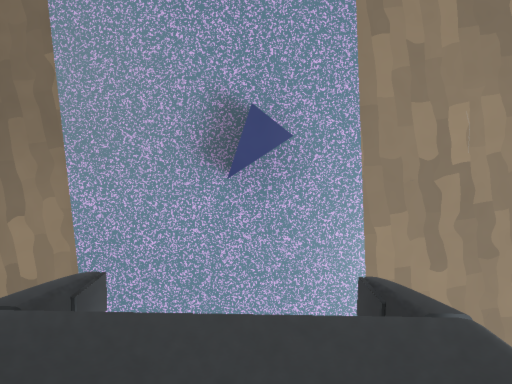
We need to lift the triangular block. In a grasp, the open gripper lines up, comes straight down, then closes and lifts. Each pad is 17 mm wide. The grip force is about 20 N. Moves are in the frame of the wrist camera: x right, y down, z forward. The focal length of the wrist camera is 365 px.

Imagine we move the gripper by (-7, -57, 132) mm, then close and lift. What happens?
It's held firmly, and lifts cleanly.
